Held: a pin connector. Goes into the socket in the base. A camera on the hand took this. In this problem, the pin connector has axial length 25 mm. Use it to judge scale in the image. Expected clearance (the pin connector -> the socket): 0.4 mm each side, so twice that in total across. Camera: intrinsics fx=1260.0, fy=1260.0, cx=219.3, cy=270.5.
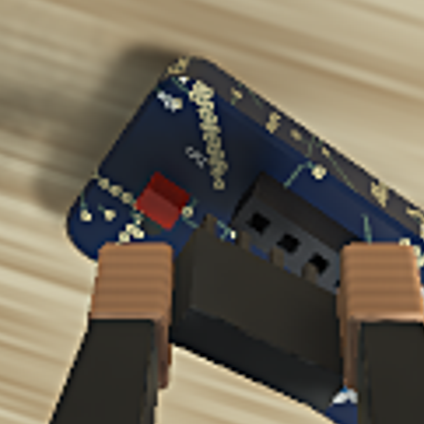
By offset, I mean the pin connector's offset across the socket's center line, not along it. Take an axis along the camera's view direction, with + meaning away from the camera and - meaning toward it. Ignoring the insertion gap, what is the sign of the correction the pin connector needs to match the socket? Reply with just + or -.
+
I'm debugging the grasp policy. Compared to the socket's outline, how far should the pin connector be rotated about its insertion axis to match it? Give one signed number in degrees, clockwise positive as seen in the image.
4°
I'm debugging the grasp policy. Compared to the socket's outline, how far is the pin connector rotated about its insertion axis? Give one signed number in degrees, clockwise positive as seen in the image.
-4°
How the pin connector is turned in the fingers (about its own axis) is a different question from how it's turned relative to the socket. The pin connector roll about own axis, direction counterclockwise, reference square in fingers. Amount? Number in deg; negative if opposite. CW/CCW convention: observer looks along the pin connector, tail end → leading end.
-30
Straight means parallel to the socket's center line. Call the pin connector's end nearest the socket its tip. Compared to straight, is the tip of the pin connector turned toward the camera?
Yes
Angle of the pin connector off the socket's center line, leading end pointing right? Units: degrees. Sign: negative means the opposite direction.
-10
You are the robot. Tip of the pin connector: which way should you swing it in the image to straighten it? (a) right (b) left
a
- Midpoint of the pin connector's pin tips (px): (259, 244)
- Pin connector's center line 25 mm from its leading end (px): (258, 361)
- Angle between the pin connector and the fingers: 0°
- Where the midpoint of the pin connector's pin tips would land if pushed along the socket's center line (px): (269, 212)
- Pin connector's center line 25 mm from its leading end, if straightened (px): (226, 341)
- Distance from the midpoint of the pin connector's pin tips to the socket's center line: 7.8 mm
